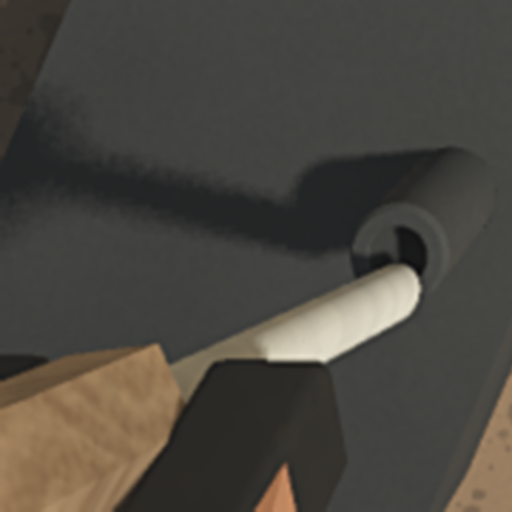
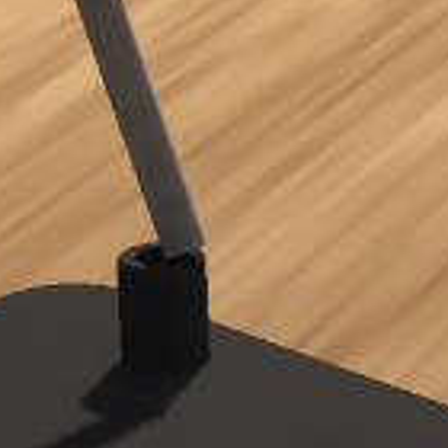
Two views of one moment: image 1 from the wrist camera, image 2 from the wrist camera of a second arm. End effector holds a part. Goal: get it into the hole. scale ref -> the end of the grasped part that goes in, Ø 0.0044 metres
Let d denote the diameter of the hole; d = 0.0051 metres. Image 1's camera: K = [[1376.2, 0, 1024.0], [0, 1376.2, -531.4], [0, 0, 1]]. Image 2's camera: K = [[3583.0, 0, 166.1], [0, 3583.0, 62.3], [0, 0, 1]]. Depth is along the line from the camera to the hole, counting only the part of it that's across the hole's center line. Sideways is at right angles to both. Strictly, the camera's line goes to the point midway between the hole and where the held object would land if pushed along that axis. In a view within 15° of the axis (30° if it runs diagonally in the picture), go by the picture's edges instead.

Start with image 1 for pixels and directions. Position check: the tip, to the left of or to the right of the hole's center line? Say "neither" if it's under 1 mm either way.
right
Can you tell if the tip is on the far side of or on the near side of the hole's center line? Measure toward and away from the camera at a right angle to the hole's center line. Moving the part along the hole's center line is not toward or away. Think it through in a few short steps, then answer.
Image 1: tip at [393, 293], hole at [397, 256]
Image 2: tip at [185, 249], hole at [160, 255]
Let g be the gap along the axis, d the offset away from image 1's camera, and s the offset to the right in image 1
s ≈ 1.8 mm
In image 1 it looks 2.1 mm out along the axis: 0.59 g + 0.81 d - 0.01 s = 2.1
In image 2 it looks 0.4 mm out along the axis: 0.94 g - 0.31 d + 0.13 s = 0.4
Solving: g = 0.8 mm, d = 2.0 mm
=> far side
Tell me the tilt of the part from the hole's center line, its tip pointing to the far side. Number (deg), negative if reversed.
16
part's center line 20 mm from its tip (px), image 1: [273, 353]
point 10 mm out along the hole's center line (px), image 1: [336, 326]
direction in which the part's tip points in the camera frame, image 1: [-0.01, 0.35, 0.94]
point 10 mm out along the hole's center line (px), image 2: [156, 155]
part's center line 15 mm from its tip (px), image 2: [134, 101]
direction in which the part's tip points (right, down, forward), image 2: [0.33, 0.94, 0.11]
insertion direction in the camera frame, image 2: [0.05, 0.96, 0.28]
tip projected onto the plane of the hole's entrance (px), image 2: [186, 257]
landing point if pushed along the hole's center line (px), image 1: [397, 287]
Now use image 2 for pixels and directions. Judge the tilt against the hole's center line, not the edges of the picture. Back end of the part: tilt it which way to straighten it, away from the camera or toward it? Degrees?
Toward the camera, 10°
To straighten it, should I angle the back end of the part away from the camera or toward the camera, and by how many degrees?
Toward the camera, 10 degrees
